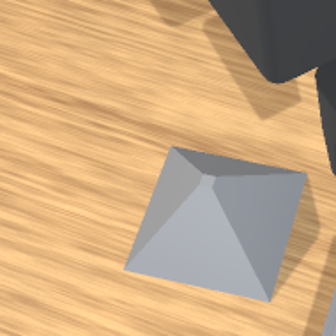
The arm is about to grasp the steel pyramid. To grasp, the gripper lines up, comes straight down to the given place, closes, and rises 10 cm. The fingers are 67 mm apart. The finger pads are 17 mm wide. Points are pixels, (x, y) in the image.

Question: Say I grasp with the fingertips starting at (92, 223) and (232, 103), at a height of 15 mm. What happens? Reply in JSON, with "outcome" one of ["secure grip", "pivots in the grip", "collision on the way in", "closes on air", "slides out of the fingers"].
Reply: {"outcome": "slides out of the fingers"}
